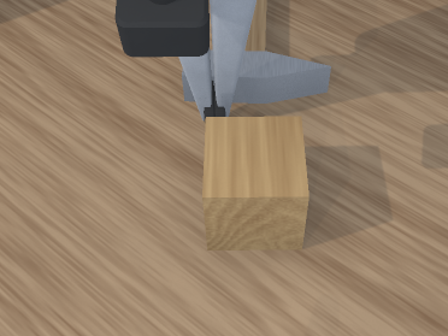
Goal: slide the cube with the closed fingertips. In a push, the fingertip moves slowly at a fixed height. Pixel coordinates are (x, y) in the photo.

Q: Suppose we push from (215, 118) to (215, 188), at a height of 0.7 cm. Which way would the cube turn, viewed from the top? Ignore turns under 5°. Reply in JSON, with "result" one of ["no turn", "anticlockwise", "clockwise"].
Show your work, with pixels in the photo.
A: In the photo, it goes mostly down.
The center of mass is at (254, 183). Projected to the push's height, it's at (253, 203).
The push's line passes left of the center of mass.
Pushing down, left of the center of mass, turns it counterclockwise.
Answer: {"result": "anticlockwise"}
